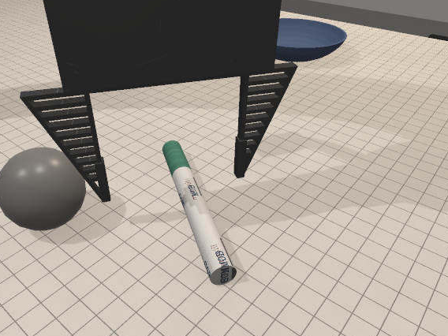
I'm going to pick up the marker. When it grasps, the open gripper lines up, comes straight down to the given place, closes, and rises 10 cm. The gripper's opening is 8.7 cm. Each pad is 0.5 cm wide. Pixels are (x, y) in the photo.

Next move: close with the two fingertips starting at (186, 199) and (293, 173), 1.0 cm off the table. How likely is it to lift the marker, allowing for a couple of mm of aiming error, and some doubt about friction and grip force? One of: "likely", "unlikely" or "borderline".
unlikely
